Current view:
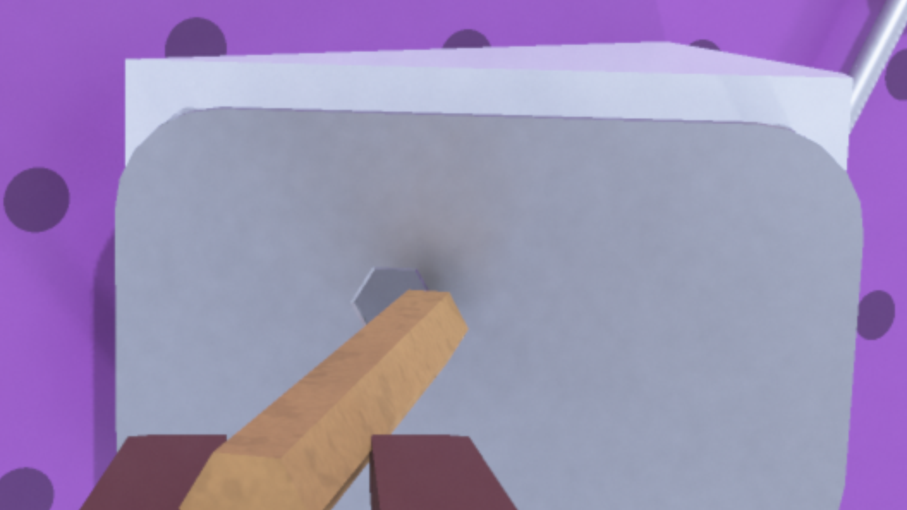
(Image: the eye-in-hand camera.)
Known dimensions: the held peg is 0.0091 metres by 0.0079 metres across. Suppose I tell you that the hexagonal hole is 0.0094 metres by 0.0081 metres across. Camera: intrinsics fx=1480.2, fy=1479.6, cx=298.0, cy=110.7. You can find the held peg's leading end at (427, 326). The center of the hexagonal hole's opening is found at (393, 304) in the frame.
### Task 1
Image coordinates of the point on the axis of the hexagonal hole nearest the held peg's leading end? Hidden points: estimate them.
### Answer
(391, 324)

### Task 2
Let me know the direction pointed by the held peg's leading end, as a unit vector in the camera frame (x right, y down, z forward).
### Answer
[0.25, -0.03, 0.97]

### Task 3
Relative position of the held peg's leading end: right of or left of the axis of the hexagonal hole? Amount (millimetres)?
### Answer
4.0 mm right

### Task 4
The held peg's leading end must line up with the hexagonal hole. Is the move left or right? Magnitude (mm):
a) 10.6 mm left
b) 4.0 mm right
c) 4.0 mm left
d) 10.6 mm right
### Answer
c

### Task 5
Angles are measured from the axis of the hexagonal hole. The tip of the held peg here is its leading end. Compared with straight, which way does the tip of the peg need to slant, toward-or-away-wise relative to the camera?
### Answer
Toward the camera

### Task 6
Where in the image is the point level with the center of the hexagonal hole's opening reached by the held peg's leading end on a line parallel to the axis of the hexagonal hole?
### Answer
(428, 306)

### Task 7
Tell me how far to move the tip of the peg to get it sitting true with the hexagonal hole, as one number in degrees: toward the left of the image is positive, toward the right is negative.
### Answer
10°
